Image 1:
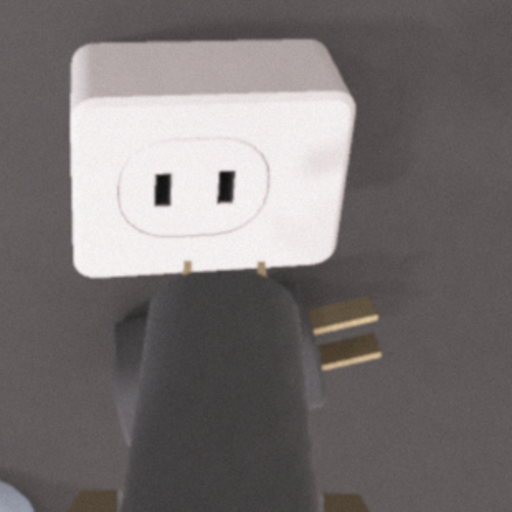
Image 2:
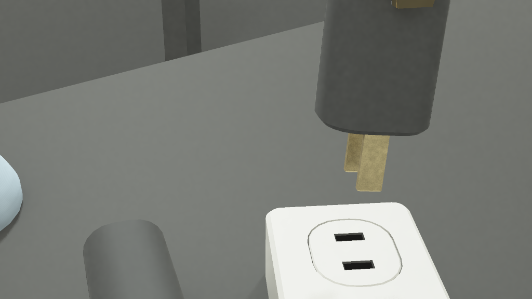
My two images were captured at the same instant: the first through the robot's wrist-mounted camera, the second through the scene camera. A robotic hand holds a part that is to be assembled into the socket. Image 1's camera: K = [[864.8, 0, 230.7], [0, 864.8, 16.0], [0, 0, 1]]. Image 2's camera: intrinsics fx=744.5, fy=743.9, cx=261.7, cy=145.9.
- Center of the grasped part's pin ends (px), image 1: (224, 274)
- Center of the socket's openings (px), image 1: (194, 188)
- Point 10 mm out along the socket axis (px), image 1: (200, 221)
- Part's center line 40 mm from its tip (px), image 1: (221, 465)
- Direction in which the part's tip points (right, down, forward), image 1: [0.00, -0.35, 0.94]
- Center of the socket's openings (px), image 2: (353, 250)
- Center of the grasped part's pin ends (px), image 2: (361, 180)
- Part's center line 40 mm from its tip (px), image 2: (383, 27)
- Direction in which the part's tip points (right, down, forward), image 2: [-0.09, 0.94, 0.34]
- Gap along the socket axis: 24 mm
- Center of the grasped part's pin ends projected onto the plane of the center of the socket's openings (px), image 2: (355, 255)
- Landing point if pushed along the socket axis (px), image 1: (206, 188)
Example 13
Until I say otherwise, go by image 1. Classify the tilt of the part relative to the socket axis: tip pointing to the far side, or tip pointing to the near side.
Far side
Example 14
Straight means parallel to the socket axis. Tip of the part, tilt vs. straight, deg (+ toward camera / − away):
-7°
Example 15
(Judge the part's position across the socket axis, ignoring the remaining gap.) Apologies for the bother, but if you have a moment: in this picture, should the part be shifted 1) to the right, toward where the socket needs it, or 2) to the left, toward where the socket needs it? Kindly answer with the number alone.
2
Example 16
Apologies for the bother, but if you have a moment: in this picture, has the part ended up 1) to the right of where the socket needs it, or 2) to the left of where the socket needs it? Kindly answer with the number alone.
1
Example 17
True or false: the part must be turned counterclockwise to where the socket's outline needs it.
False
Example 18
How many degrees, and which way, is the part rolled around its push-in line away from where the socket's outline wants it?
2° counterclockwise.
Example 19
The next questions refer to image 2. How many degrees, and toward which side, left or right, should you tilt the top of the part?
3 degrees, left
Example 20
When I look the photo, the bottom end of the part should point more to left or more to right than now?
right
